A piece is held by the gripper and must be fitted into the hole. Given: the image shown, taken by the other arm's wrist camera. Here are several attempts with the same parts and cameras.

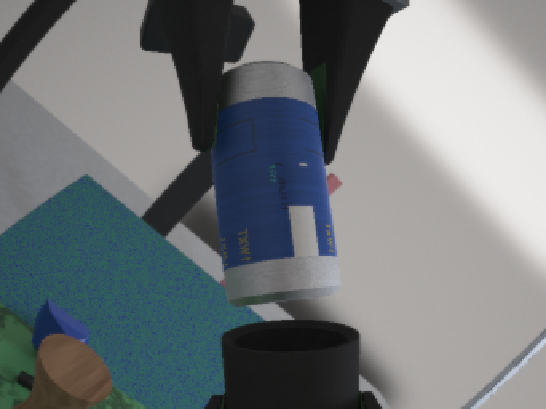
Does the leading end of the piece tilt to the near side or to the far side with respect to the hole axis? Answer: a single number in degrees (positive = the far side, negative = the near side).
-9.8

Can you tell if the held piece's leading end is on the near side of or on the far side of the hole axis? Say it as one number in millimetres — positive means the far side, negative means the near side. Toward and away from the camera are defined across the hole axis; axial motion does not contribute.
-5.9

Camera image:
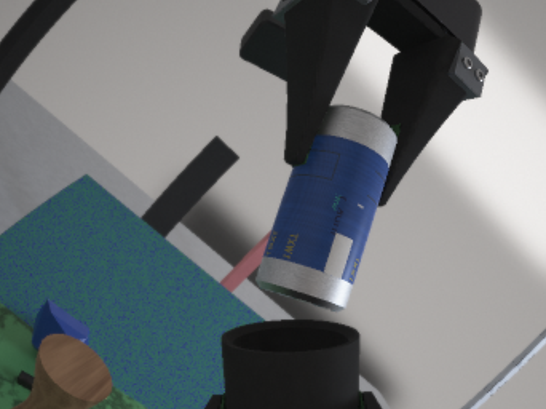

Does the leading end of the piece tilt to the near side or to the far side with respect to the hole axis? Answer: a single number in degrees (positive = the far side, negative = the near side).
-10.1

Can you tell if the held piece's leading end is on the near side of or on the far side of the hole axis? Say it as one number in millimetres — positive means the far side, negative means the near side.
17.8

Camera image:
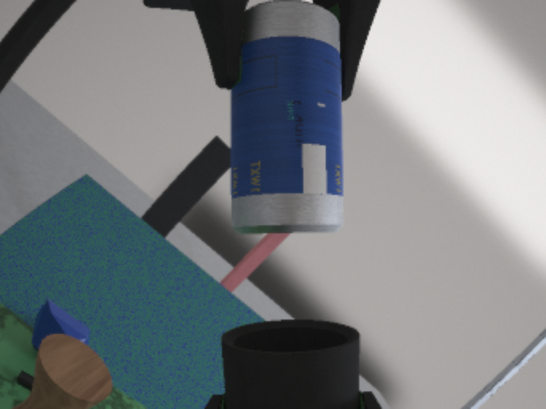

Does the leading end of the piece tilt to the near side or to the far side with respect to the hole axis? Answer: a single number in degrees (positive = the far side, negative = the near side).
0.0

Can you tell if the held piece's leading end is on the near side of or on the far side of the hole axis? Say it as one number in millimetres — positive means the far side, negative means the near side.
0.0

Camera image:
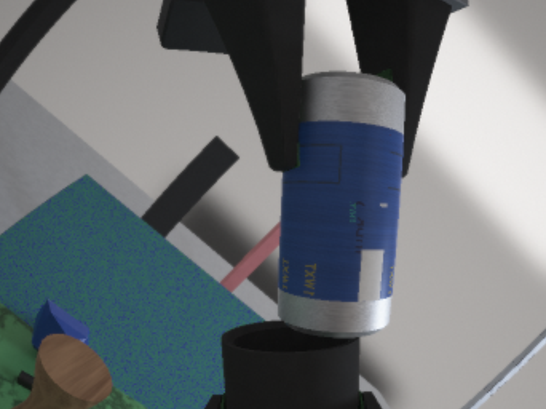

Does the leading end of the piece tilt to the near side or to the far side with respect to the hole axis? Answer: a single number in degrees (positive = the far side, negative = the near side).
3.8

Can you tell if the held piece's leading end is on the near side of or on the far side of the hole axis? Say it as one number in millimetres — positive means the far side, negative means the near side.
-4.0

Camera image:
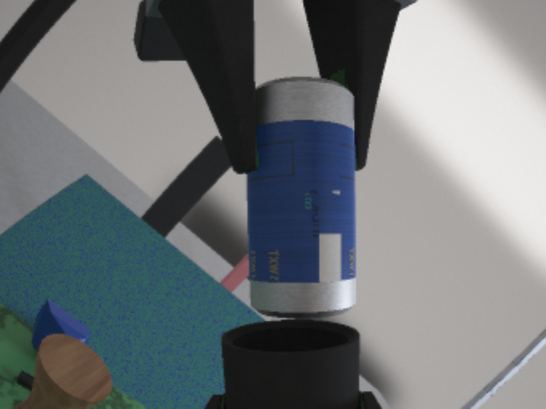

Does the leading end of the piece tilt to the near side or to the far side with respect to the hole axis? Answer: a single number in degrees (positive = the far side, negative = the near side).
0.0

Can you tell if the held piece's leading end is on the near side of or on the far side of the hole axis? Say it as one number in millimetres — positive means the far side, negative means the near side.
4.0

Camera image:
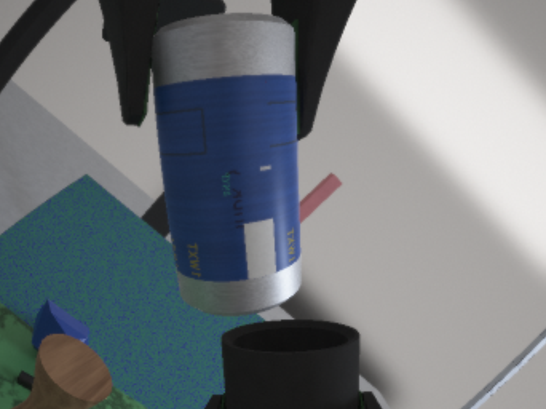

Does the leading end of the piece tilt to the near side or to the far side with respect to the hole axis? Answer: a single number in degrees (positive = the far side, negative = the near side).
18.1

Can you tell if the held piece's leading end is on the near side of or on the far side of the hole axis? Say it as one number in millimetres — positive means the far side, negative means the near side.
-10.7

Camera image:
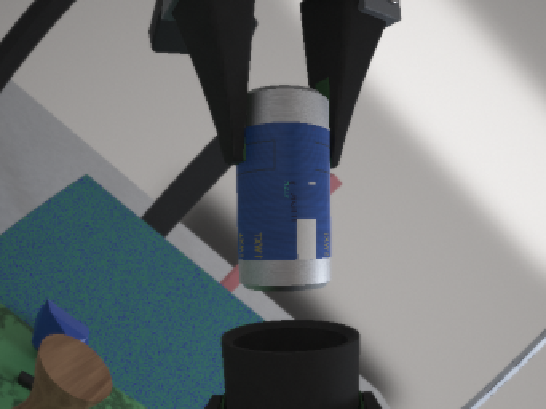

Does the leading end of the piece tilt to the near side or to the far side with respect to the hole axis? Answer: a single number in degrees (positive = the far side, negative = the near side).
0.0

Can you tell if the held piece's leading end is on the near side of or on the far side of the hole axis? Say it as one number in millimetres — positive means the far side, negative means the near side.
23.0

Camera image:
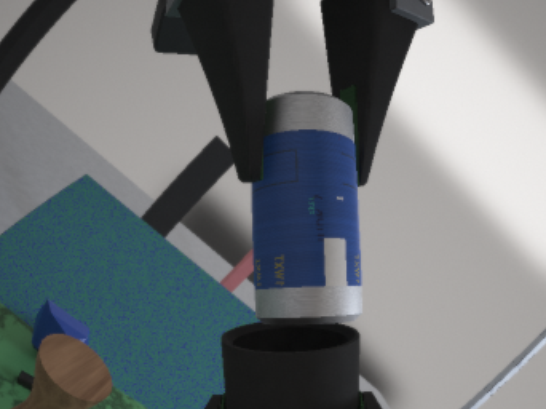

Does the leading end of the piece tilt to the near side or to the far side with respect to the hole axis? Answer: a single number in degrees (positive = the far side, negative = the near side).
-8.5

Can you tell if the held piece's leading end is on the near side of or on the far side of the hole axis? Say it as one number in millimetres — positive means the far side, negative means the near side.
1.3
